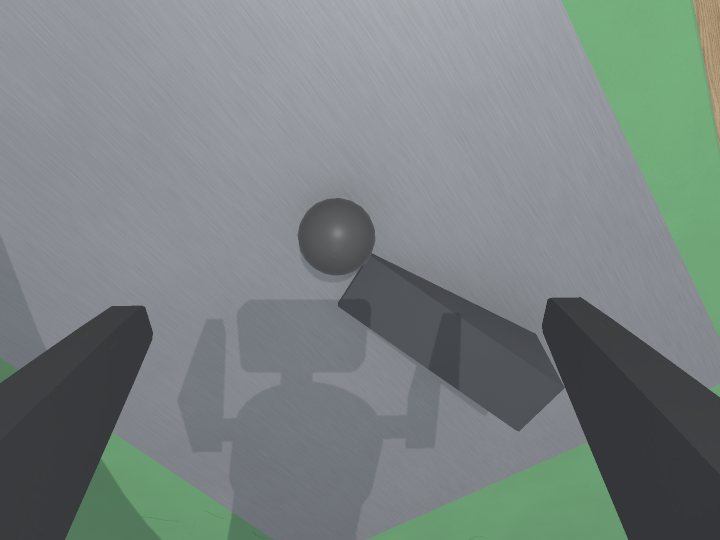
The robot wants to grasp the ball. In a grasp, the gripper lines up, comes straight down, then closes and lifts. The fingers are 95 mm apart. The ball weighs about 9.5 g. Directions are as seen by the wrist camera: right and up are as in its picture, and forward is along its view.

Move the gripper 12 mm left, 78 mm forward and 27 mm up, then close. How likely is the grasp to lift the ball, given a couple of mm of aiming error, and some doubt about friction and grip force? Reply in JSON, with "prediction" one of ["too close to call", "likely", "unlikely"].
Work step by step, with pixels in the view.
Open fingertips: (206, 232) and (439, 227)
Their height above the table: 13 mm
Way in: clear.
The fingers overlap it by 18 mm from their tips.
Width at the pads: 31 mm
Once gripped, the pads press on it head-on.
Weight: about 9.5 g
Center of mass: (336, 236), 2 mm horizontally from the middle of where it's gripped
The pads can hold that.
Answer: {"prediction": "likely"}

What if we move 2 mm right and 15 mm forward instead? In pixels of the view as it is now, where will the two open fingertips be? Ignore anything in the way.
(182, 314) and (532, 307)

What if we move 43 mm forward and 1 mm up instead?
(207, 301) and (493, 296)

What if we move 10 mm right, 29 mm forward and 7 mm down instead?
(226, 331) and (539, 325)
